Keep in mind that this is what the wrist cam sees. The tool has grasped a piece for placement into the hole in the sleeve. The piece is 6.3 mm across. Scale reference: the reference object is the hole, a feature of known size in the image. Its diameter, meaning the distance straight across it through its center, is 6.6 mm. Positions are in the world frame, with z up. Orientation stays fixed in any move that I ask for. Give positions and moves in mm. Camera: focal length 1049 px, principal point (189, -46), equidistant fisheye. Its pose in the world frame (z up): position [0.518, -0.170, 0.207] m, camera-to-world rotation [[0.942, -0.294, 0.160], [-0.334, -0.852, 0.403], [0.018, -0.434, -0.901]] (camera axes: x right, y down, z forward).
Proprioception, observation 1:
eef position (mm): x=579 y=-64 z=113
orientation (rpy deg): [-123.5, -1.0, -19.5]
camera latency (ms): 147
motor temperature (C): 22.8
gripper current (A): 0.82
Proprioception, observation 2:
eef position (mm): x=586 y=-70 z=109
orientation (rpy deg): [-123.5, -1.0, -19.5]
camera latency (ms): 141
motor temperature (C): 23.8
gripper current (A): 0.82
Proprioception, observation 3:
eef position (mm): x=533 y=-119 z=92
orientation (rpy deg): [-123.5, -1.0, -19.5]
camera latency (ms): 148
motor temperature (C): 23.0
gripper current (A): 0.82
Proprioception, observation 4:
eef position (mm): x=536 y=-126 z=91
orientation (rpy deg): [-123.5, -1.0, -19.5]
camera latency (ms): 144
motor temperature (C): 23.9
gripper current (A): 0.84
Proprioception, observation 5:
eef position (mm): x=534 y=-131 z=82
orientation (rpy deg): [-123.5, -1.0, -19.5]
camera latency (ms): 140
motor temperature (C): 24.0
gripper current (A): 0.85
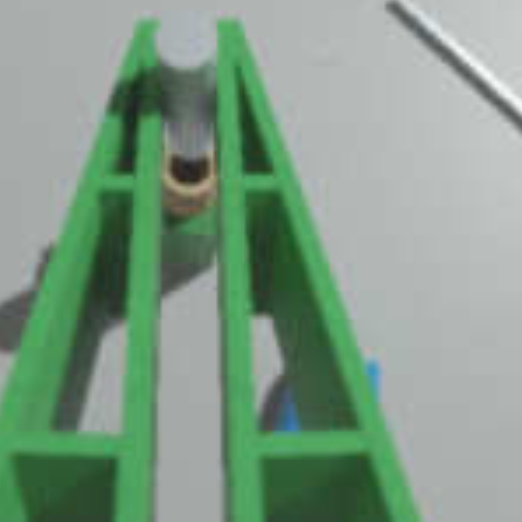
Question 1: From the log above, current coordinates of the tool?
x=534 y=-131 z=82
